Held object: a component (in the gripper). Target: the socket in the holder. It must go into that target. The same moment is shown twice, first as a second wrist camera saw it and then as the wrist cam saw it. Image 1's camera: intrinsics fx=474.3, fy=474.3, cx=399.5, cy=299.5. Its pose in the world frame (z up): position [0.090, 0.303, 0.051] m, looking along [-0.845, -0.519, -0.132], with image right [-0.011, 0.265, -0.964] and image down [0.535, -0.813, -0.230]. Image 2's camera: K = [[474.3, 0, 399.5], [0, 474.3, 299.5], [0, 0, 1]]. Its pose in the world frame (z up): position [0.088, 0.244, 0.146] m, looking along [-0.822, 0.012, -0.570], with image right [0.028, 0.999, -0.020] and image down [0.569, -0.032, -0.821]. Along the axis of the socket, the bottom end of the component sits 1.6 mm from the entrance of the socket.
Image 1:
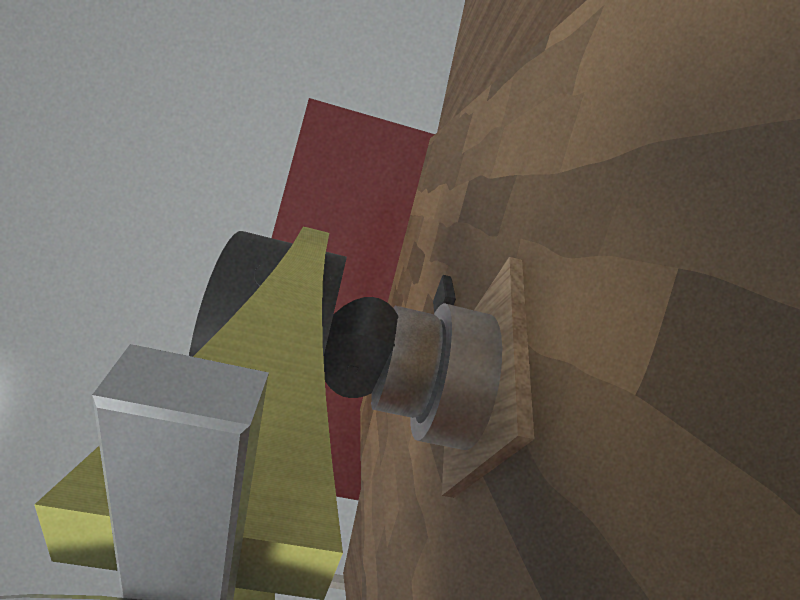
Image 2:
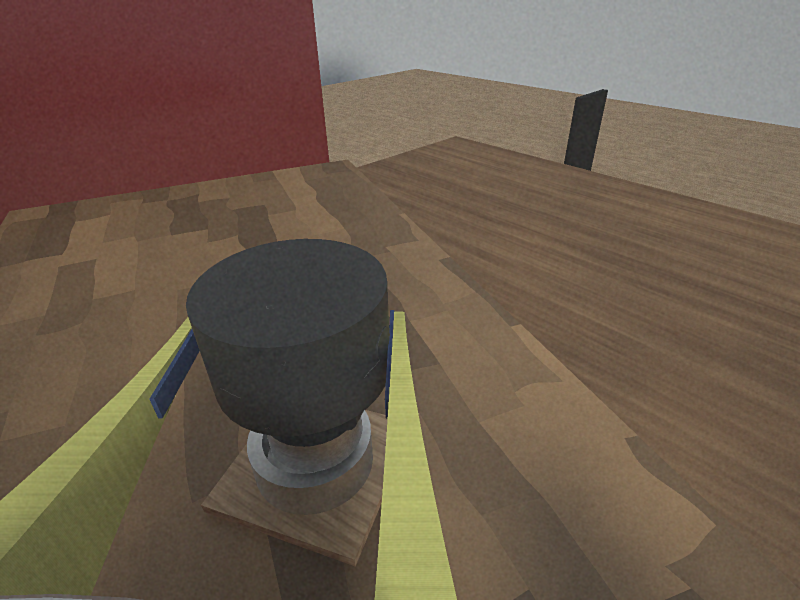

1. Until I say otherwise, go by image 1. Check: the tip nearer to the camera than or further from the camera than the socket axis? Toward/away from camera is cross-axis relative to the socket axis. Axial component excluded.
nearer
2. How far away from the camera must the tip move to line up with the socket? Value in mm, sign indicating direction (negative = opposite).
+3.2
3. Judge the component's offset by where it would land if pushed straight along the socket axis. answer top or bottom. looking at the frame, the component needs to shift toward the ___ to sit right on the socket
bottom
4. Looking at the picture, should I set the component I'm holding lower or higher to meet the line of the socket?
lower
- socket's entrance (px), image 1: [429, 370]
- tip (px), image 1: [426, 366]
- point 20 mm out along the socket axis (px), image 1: [364, 356]
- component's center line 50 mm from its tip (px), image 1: [255, 328]
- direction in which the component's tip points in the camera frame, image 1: [0.96, 0.23, 0.13]
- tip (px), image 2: [316, 434]
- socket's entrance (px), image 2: [309, 433]
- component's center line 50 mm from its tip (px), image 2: [294, 313]
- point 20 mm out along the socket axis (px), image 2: [301, 391]
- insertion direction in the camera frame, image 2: [0.02, 0.82, 0.57]
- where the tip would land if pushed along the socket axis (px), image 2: [317, 437]
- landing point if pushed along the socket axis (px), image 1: [432, 367]
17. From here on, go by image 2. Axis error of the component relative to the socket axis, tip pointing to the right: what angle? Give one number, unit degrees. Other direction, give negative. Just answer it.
0
